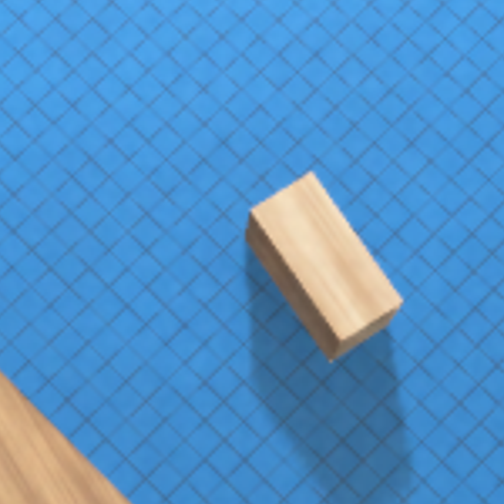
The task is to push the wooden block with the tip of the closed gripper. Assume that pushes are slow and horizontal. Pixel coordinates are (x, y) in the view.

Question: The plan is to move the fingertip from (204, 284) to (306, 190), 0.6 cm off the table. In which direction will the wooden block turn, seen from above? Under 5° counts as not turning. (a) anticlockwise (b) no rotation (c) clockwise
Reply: c
